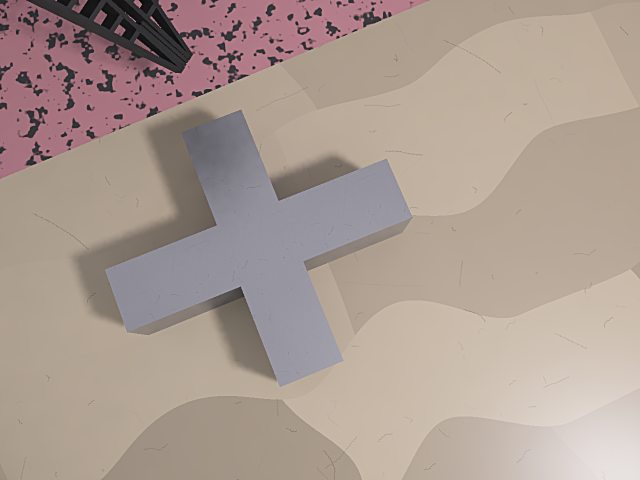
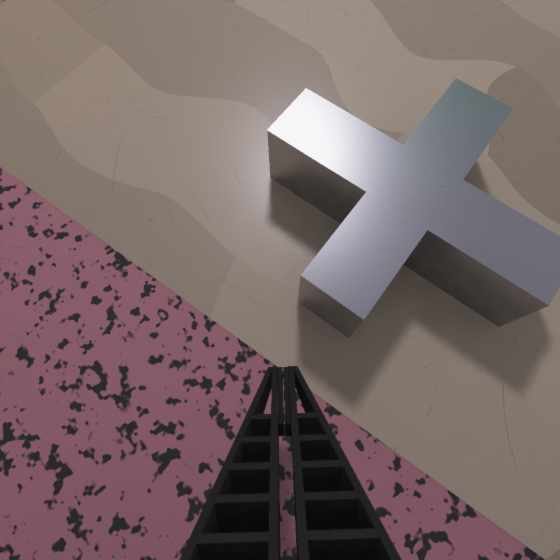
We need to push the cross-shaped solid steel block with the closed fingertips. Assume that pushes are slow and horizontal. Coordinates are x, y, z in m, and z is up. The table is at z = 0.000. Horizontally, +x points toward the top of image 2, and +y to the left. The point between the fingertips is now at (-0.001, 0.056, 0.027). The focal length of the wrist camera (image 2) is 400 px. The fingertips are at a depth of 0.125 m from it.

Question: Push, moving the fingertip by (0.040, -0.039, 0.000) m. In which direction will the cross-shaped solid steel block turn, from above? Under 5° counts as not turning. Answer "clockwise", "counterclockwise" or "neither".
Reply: counterclockwise

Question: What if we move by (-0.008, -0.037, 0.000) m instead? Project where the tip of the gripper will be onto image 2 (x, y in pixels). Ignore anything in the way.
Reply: (406, 400)

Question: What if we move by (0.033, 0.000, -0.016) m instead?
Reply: (283, 288)

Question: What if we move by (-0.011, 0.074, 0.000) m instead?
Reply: (40, 408)

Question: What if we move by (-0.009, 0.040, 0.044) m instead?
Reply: (83, 395)

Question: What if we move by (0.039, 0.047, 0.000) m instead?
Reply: (147, 256)

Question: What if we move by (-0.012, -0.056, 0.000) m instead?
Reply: (470, 414)
